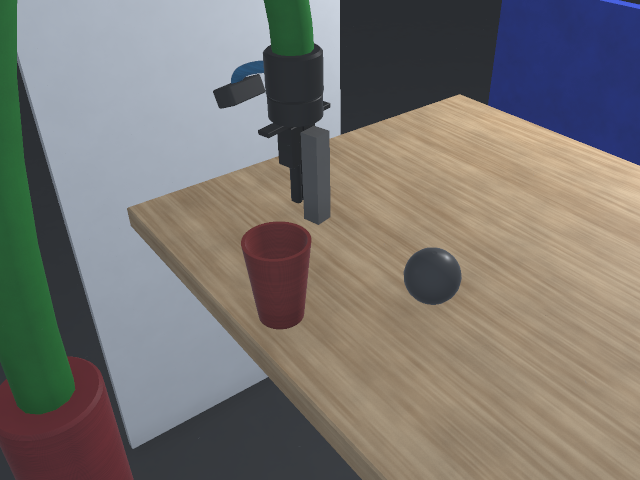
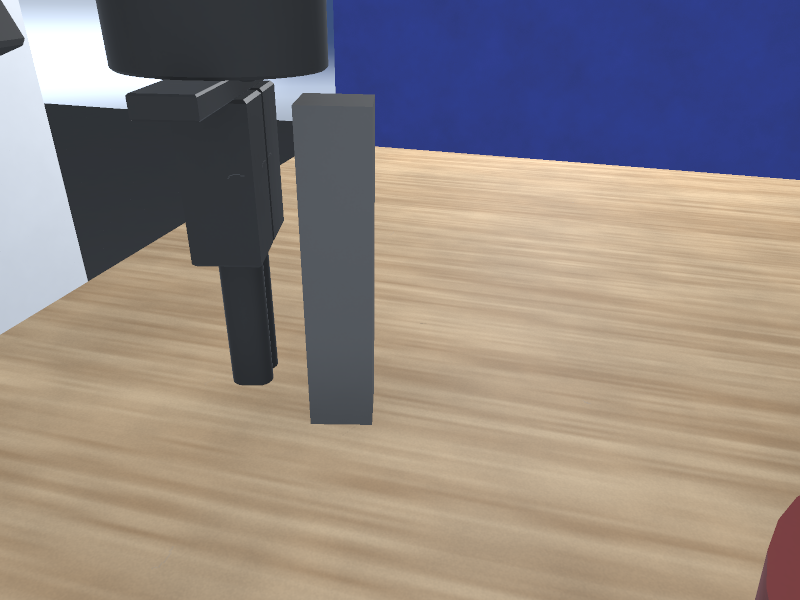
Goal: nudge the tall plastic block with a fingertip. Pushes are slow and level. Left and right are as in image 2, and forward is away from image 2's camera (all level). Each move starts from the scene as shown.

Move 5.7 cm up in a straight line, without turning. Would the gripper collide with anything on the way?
No

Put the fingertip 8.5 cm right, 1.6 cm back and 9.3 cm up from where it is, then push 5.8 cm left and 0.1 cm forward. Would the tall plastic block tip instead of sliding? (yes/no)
yes

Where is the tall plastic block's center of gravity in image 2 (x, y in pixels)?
(340, 272)

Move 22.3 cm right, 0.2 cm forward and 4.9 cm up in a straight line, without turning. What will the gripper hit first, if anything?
The tall plastic block

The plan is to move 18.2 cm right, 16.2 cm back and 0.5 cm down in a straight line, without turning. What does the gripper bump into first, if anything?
The tall plastic block
